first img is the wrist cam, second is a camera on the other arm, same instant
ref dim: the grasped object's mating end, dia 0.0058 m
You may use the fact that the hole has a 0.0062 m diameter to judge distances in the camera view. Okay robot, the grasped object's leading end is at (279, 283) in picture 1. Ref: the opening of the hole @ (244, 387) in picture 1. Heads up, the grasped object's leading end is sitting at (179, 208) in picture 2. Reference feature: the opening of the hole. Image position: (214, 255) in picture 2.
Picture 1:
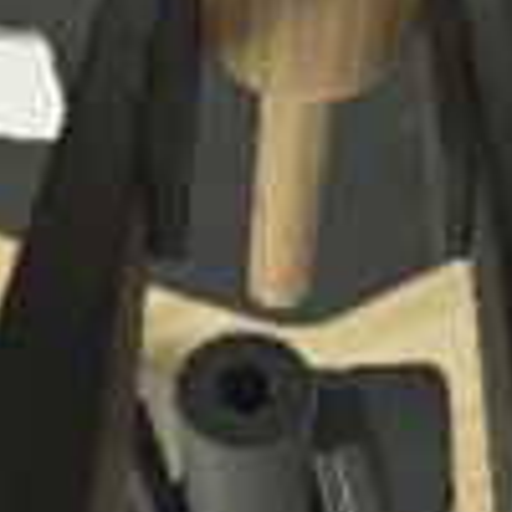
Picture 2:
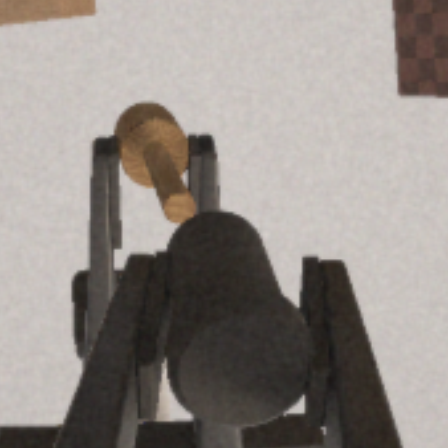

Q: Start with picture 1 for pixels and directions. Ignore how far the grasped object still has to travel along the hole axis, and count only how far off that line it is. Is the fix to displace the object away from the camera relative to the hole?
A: Yes
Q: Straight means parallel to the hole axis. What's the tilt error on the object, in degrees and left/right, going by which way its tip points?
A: 3° left
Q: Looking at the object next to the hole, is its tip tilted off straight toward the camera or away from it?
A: Its tip is tilted off away from the camera.
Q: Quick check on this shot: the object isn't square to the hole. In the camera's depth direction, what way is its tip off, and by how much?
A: Away from the camera, 6°
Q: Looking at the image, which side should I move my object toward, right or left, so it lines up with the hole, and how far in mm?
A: Left, 4.0 mm
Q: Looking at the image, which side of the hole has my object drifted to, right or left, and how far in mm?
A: Right, 4.0 mm
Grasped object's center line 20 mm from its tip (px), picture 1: (290, 178)
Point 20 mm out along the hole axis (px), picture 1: (238, 289)
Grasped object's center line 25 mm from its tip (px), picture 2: (164, 174)
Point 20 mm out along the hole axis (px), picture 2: (203, 207)
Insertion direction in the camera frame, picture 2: [0.12, 0.30, -0.95]
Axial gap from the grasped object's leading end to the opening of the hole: 2.27 cm
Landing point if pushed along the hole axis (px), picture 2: (188, 262)
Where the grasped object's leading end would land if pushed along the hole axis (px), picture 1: (282, 395)
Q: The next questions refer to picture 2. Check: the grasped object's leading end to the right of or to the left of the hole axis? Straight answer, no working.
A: Left
